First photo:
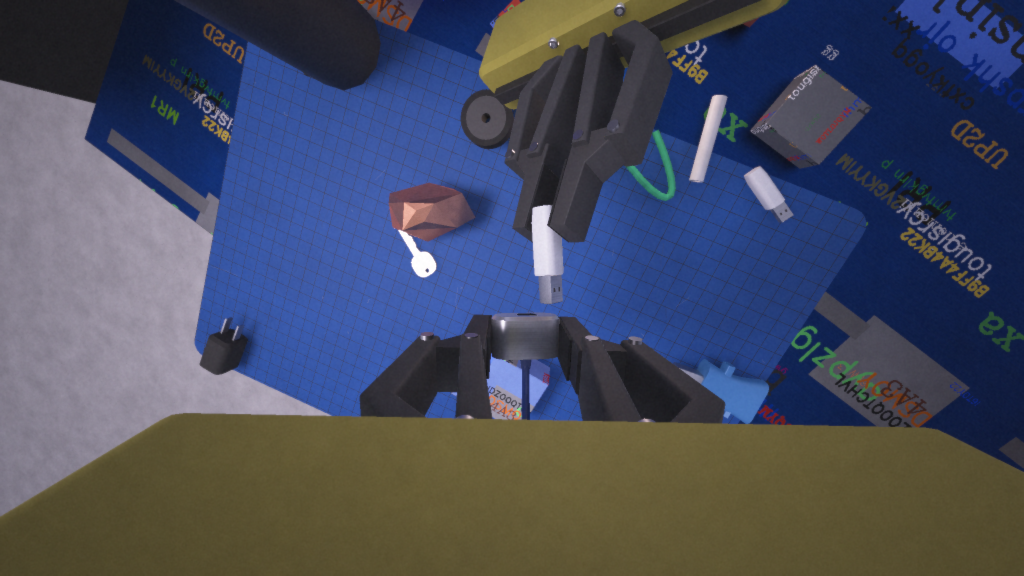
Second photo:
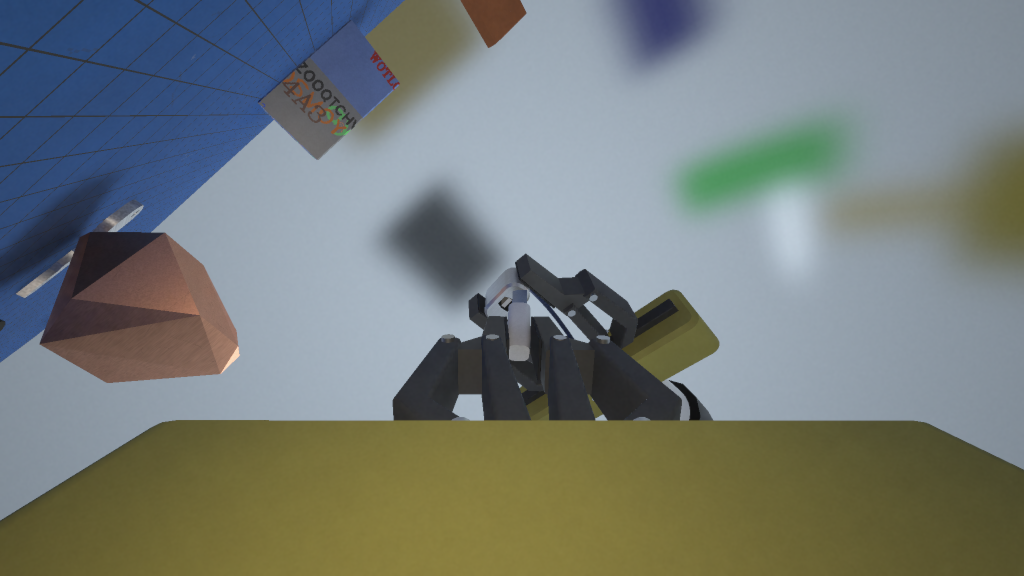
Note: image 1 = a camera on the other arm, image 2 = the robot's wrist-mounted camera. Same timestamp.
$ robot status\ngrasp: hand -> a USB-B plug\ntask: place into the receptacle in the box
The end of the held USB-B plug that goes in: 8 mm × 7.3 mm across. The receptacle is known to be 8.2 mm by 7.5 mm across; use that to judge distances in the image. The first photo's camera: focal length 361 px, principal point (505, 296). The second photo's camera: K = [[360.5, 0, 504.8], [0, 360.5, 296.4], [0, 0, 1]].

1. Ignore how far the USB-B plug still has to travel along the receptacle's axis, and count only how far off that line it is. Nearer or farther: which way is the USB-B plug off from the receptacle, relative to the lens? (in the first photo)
Farther

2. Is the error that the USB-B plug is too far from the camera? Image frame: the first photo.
Yes

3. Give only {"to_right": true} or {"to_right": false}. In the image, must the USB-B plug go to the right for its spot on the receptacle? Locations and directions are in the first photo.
{"to_right": false}

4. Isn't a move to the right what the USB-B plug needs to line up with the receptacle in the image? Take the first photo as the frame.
No

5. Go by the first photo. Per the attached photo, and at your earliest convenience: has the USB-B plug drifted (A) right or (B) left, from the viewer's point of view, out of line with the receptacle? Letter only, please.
A

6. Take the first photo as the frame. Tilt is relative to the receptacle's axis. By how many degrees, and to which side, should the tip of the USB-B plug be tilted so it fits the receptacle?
4° to the left

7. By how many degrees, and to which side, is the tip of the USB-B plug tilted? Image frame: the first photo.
4° to the right

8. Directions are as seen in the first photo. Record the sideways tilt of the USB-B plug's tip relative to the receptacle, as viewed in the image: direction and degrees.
Right, 4°
